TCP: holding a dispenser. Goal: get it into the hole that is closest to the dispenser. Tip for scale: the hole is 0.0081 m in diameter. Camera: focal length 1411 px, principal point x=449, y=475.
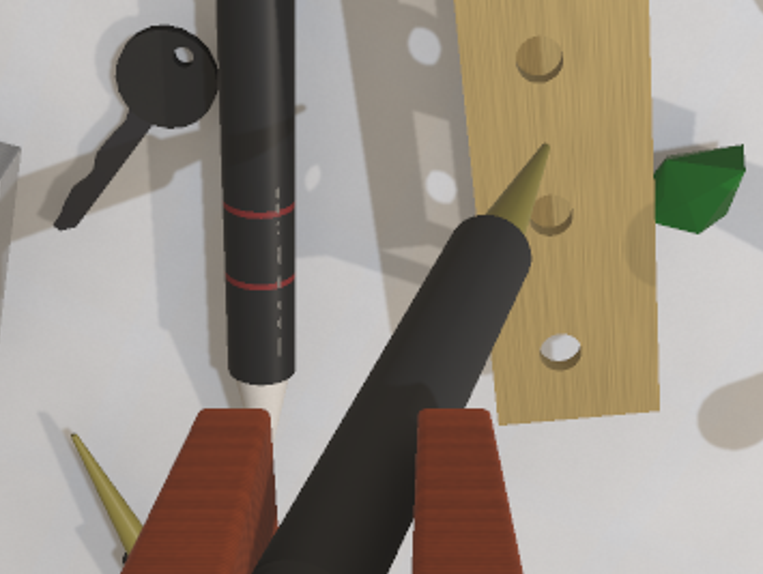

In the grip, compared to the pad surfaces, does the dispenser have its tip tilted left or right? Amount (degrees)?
right, 15 degrees
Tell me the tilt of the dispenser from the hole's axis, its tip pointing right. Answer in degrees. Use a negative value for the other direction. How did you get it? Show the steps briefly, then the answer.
Tip at x=545, y=147
50 mm back along its center line: x=462, y=305
If it were straight, that would be at x=569, y=310
The difference has a component of 104.5 px left
At about 8.42 px/mm, that's 104.5 / 8.42 = 12.4 mm
Its tail end leans asin(12.4 / 50) = 14° that way, so its tip points right
So: 14
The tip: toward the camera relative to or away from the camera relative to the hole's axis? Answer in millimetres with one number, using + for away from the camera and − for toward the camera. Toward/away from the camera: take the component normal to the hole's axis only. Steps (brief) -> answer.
Tip at x=545, y=147, hole at x=539, y=59
Gap along the axis ≈ 38.0 mm
Pushed straight in, it lands at x=533, y=61
Its miss has a component of 0.5 px away from the camera
Scale that way ≈ 5.8 px/mm
Offset = 0.5 / 5.8 = 0.1 mm
So: 0.1
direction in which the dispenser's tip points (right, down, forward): [0.25, -0.56, 0.79]
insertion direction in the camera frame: [0.00, -0.57, 0.82]
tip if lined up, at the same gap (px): x=553, y=146
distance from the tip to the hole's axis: 1.1 mm
